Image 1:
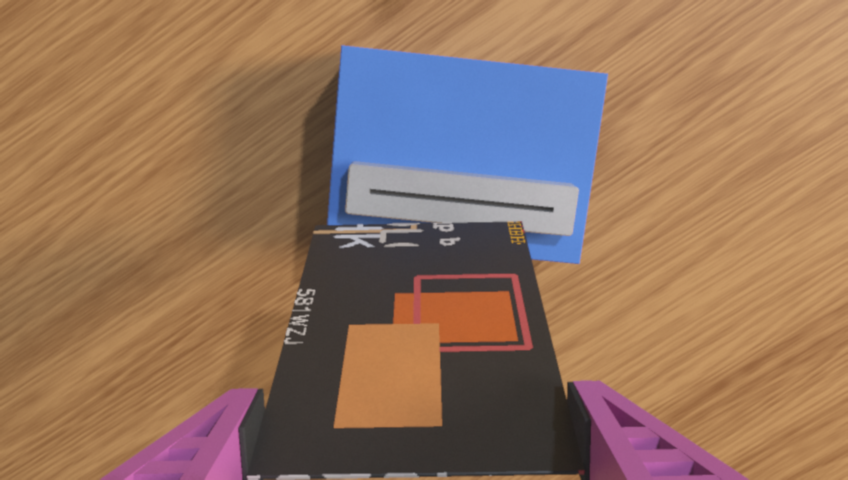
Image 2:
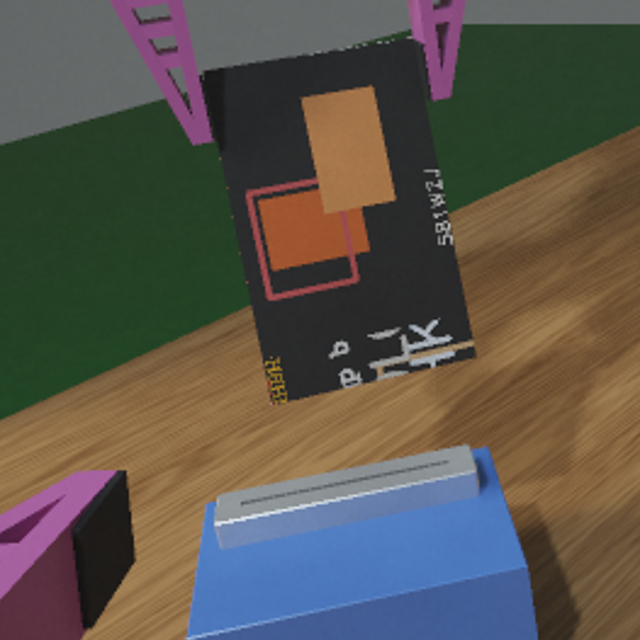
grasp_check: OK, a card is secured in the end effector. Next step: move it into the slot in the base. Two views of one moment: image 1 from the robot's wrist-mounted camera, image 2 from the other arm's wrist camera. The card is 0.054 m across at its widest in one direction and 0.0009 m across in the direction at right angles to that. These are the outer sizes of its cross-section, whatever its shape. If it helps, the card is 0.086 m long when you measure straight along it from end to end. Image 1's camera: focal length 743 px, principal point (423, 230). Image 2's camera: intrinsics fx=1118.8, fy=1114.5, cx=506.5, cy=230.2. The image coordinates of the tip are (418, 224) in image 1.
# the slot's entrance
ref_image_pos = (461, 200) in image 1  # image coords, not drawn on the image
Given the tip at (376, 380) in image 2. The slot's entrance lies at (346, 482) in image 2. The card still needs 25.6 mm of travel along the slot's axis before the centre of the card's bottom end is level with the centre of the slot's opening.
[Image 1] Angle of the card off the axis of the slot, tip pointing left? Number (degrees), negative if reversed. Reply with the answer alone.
0
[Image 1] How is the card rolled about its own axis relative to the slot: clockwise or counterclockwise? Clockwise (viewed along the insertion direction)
counterclockwise
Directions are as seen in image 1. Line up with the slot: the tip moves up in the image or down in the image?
up
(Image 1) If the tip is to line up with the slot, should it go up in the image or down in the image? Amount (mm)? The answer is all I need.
up, 2 mm
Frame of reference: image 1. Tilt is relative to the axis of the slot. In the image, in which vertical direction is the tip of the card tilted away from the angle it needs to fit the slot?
Up
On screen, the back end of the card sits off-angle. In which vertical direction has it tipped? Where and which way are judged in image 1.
Down
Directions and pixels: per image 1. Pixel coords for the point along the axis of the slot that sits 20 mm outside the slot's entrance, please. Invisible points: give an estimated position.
(466, 212)
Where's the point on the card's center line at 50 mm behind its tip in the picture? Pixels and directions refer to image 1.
(417, 339)
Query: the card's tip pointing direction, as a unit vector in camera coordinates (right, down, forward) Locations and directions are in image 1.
[0.00, -0.48, 0.88]
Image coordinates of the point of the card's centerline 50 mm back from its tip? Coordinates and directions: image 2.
(338, 191)
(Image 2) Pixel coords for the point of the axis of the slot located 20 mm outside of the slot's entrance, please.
(332, 415)
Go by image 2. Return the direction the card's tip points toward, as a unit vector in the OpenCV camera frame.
[0.19, 0.98, 0.04]
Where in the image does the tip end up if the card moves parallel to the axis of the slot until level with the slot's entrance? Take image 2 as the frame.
(392, 466)
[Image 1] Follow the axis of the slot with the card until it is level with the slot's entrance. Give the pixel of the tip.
(418, 207)
